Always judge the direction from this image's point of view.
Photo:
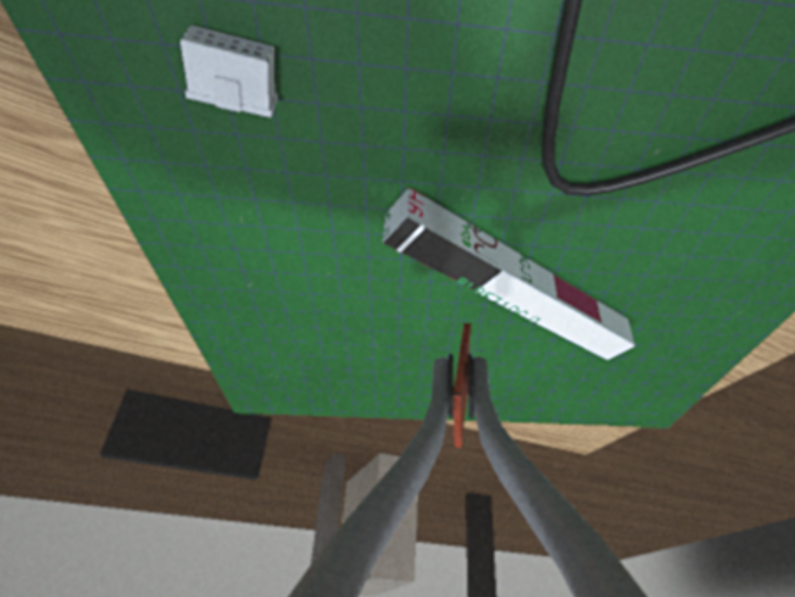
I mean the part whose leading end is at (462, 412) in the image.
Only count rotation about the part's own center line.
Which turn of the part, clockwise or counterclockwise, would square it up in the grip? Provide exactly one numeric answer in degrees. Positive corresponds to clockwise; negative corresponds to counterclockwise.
-8

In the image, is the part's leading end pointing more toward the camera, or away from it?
Away
